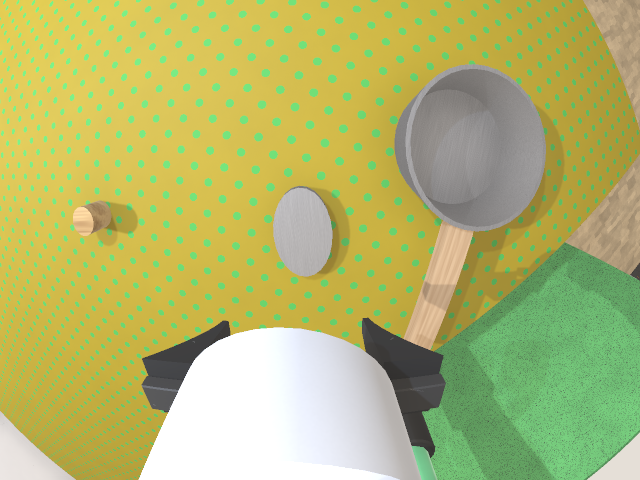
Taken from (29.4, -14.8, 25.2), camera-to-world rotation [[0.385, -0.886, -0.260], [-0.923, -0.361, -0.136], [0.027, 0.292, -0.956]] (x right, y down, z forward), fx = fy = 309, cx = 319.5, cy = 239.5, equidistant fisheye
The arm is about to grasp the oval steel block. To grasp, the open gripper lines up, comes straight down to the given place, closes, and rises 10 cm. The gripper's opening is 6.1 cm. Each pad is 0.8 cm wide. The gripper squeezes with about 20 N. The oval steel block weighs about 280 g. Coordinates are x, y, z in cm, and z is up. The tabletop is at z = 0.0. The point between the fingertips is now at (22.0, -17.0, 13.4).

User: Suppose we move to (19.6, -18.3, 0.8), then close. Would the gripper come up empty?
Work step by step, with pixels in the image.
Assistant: Open fingertips: (270, 274) and (341, 272)
Their height above the table: 0.8 cm
Way in: clear.
The fingers overlap it by 0.4 cm from their tips.
They meet a corner or a slope.
That's too steep for friction to hold.
Answer: Yes.

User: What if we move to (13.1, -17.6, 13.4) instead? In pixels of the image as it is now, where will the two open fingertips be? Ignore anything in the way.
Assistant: (206, 432) and (303, 437)

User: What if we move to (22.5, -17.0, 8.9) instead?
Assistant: (250, 277) and (354, 274)

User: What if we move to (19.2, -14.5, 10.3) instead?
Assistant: (190, 318) and (292, 318)

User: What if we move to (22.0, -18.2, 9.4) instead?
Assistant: (264, 296) and (369, 293)
